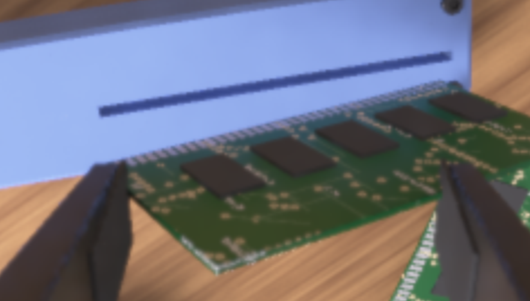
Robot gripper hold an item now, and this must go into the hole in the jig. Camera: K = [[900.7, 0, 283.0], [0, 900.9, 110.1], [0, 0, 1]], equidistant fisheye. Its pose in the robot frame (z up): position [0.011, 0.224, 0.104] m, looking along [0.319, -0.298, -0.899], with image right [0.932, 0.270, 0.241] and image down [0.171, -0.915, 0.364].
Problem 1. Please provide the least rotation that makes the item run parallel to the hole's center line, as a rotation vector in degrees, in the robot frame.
[7, -18, 0]
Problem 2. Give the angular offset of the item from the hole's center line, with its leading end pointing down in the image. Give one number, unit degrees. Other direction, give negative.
1
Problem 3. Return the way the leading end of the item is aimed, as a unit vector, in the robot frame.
[-0.31, -0.11, -0.94]
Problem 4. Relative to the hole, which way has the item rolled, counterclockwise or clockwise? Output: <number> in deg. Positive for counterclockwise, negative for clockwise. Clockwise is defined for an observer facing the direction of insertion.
-4
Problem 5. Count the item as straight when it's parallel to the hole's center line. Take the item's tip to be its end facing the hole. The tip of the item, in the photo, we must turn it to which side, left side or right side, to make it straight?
right
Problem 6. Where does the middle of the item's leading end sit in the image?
(289, 120)
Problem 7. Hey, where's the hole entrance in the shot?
(282, 82)
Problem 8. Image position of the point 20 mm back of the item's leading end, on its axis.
(351, 154)
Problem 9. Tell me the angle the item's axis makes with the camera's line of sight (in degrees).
39
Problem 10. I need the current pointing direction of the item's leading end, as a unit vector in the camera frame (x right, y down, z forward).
[-0.55, -0.29, 0.79]
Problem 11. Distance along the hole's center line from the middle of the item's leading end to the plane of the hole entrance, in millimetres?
20.2 mm
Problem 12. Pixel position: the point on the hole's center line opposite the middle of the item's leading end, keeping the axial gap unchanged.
(307, 117)
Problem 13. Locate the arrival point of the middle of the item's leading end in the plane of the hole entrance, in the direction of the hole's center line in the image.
(265, 85)
